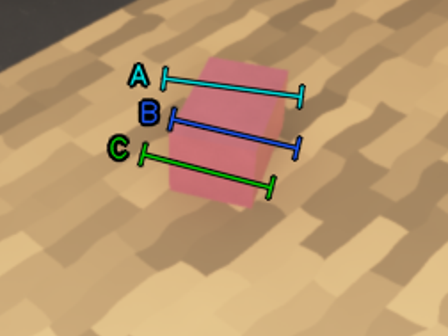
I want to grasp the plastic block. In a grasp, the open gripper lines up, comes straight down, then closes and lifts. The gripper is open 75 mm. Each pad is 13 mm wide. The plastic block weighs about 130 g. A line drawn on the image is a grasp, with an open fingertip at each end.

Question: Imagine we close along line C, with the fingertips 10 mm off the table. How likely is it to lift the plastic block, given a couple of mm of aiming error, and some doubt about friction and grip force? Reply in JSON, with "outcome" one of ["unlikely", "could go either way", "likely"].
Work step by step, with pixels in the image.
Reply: Open fingertips: (142, 154) and (270, 187)
Way in: clear.
The fingers overlap it by 30 mm from their tips.
Width at the pads: 47 mm
Once gripped, the pads press on it head-on.
Weight: about 130 g
Center of mass: (229, 129), 27 mm horizontally from the middle of where it's gripped
The pads can hold that.
Answer: {"outcome": "likely"}
